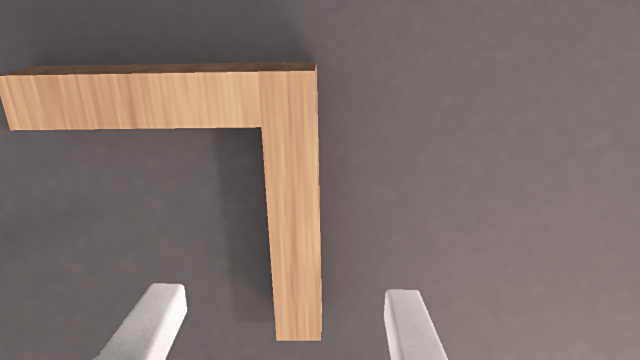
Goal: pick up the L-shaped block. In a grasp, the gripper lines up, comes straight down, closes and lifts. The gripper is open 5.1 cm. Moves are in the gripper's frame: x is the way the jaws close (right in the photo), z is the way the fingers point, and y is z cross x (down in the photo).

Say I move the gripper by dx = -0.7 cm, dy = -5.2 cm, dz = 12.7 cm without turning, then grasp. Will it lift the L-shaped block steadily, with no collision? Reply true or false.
false
